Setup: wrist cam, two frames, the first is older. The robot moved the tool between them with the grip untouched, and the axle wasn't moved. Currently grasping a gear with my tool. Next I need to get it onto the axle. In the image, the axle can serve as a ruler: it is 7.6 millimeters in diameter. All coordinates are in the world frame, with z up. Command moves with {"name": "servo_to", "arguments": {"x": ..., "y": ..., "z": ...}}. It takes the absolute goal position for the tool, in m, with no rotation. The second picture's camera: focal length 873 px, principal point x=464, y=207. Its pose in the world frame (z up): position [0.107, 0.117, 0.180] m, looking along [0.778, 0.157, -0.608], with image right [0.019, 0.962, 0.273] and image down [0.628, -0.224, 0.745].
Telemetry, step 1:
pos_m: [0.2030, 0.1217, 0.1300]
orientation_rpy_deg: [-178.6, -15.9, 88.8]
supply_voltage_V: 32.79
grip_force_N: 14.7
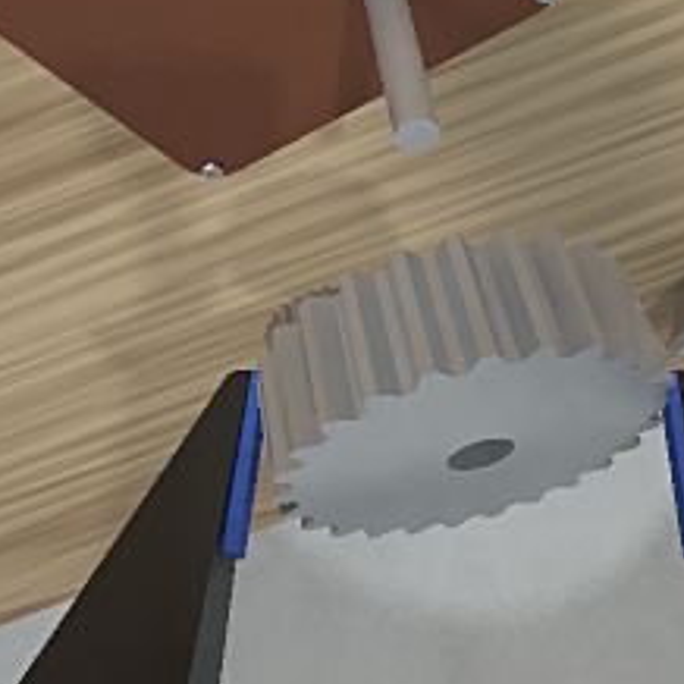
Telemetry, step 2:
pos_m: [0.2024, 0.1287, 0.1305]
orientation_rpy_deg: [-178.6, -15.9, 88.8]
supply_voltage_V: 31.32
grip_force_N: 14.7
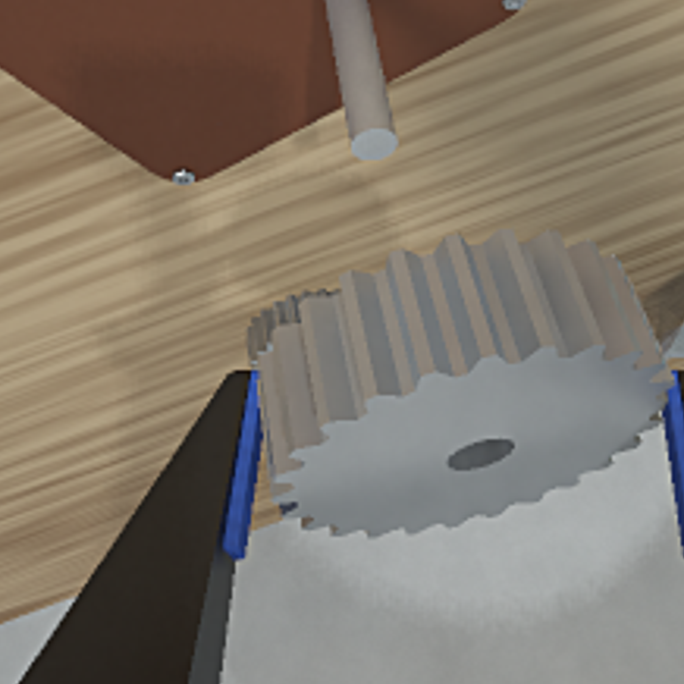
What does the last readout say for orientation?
[-178.6, -15.9, 88.8]
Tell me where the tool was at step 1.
[0.2030, 0.1217, 0.1300]
